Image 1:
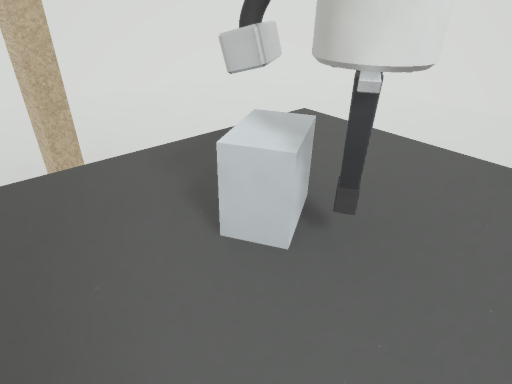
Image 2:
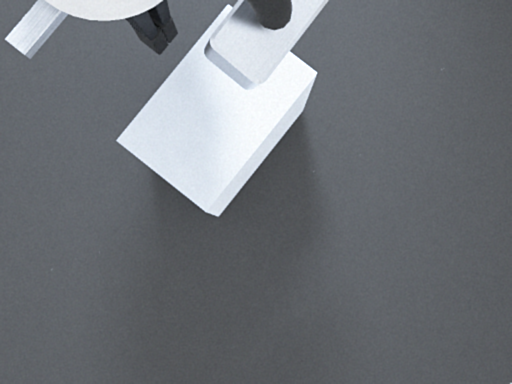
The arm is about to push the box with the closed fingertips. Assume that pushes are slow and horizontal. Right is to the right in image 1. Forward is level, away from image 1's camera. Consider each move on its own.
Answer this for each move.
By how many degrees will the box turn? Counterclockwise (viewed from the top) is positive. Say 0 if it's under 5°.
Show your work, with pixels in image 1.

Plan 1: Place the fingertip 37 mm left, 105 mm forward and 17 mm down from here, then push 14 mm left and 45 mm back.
Center of mass: (269, 173)
Path: (285, 167) to (274, 188)
The line of the push goes through the center of mass.
That leaves almost no lever to turn it.
Answer: 0

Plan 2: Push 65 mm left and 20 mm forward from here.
Center of mass: (269, 173)
Path: (344, 207) to (261, 193)
Looking along the push, its line passes 19 mm left of the center of mass.
Pushing on the left turns it clockwise.
Answer: -26

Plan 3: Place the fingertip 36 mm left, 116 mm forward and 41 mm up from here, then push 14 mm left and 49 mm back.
Center of mass: (269, 173)
Path: (289, 111) to (278, 126)
Looking along the push, its line passes 1 mm right of the center of mass.
That leaves almost no lever to turn it.
Answer: 0

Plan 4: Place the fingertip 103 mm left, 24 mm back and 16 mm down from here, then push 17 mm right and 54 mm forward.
Center of mass: (269, 173)
Path: (210, 241) to (236, 203)
Looking along the push, its line passes 25 mm left of the center of mass.
Pushing on the left turns it clockwise.
Answer: -20

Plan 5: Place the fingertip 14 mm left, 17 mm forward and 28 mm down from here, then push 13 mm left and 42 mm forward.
Center of mass: (269, 173)
Path: (318, 223) to (298, 198)
Looking along the push, its line passes 35 mm right of the center of mass.
Pushing on the right turns it counterclockwise.
Answer: 16

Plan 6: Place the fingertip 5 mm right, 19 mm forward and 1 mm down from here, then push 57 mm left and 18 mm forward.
Center of mass: (269, 173)
Path: (345, 196) to (275, 185)
The line of the push goes through the center of mass.
That leaves almost no lever to turn it.
Answer: 0
